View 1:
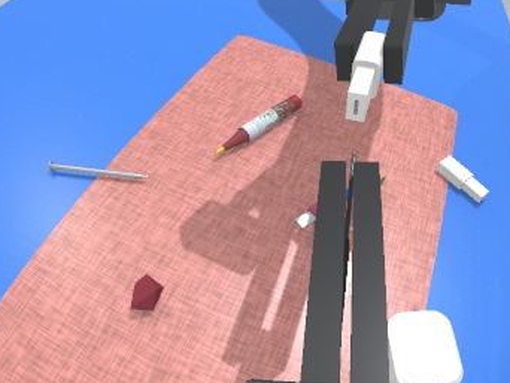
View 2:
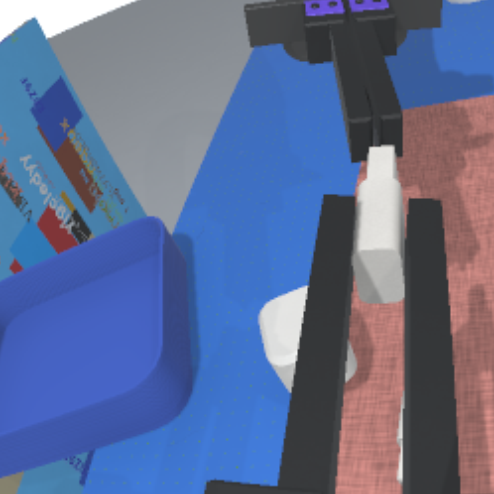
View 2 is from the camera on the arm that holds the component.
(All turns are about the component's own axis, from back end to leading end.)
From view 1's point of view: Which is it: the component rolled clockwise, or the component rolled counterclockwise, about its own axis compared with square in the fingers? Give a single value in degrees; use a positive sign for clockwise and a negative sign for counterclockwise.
8
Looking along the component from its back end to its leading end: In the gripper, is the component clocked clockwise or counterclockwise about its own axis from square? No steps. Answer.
counterclockwise
